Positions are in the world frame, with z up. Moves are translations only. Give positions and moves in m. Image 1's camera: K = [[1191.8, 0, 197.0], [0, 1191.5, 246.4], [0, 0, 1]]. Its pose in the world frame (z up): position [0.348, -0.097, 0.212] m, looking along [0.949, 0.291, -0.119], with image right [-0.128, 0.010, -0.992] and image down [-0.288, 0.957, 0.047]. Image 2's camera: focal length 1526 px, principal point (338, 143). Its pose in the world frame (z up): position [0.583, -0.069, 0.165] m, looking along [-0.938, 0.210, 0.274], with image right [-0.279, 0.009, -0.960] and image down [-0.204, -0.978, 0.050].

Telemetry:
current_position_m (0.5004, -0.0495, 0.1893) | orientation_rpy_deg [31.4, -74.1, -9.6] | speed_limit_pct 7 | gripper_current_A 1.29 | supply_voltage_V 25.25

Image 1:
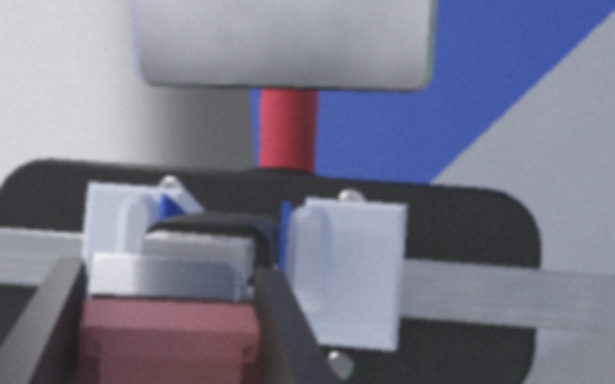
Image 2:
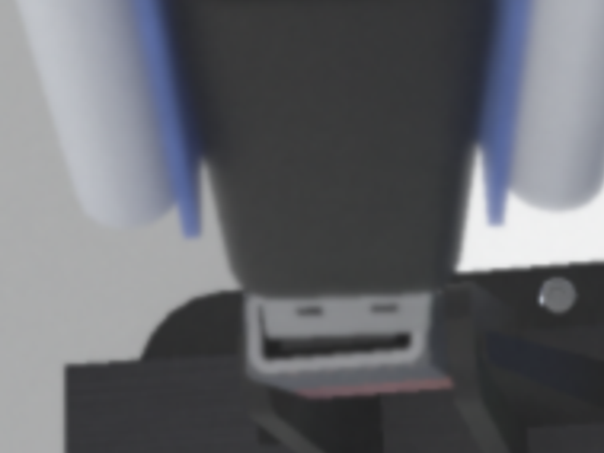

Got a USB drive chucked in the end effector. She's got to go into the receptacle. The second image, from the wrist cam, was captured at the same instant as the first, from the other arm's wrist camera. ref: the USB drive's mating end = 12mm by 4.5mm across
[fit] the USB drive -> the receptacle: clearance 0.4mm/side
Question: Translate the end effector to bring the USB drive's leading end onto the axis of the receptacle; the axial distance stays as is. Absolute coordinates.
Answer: (0.5007, -0.0495, 0.1926)
